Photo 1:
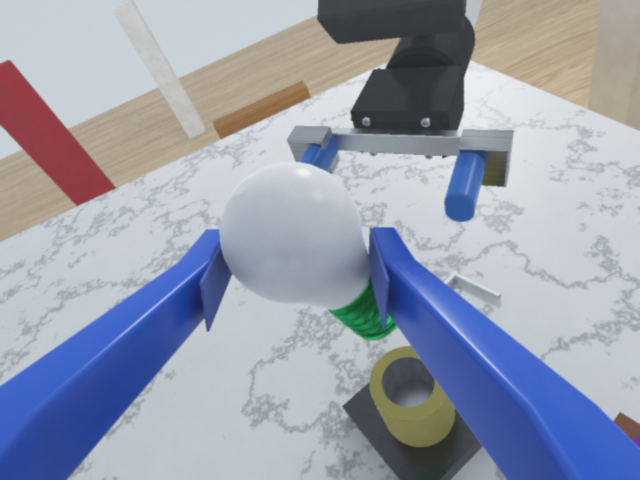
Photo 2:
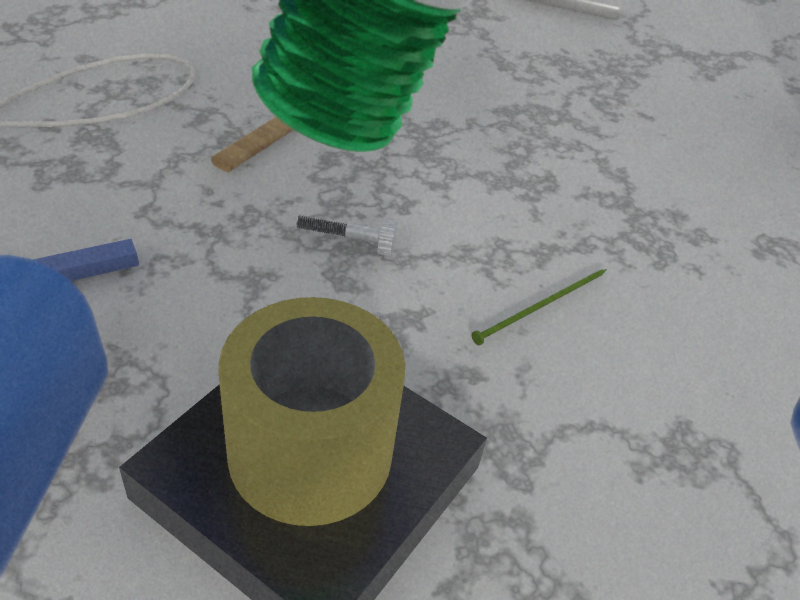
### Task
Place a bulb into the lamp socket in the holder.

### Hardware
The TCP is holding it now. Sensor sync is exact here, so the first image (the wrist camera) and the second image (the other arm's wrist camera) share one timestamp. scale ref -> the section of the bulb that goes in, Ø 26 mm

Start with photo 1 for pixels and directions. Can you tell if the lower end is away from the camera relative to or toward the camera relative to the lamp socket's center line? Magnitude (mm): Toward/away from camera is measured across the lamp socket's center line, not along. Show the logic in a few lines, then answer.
Photo 1: lower end at [380, 313], lamp socket at [407, 380]
Photo 2: lower end at [323, 107], lamp socket at [313, 361]
Let g be the gap along the axis, d the offset away from photo 1's camera, and s the offset to the right in photo 1
s ≈ -1.1 mm
In photo 1 it looks 28.0 mm out along the axis: 0.46 g + 0.89 d = 28.0
In photo 2 it looks 42.0 mm out along the axis: 0.65 g - 0.68 d - 0.34 s = 42.0
Solving: g = 62.9 mm, d = -1.1 mm
Answer: Toward, 1.1 mm

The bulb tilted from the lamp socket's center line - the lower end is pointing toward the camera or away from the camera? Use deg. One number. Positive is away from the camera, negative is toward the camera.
-6

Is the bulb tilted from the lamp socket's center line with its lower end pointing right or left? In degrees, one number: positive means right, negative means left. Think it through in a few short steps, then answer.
Lower end at [380, 313]
50 mm back along its center line: [302, 243]
If it were straight, that would be at [347, 228]
The difference has a component of 48.5 px left
At about 2.89 px/mm, that's 48.5 / 2.89 = 16.8 mm
Its top leans asin(16.8 / 50) = 20° that way, so its lower end points right
Answer: 20

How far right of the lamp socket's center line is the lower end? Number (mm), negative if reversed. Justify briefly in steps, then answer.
Lower end at [380, 313], lamp socket at [407, 380]
Gap along the axis ≈ 63.1 mm
Pushed straight in, it lands at [406, 383]
Its miss has a component of 2.1 px left
Scale that way ≈ 1.93 px/mm
Offset = 2.1 / 1.93 = 1.1 mm
Answer: -1.1
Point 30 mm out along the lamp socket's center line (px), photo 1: [396, 351]
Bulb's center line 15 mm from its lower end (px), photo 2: [359, 26]
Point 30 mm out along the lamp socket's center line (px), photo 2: [316, 261]
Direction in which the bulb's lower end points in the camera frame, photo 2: [-0.43, 0.69, 0.58]
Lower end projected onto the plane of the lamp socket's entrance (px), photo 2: [315, 356]

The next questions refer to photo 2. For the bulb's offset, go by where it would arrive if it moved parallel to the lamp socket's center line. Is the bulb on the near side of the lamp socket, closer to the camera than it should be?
No

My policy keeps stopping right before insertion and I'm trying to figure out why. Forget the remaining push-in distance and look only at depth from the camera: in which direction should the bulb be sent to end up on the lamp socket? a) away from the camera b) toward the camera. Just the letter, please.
b
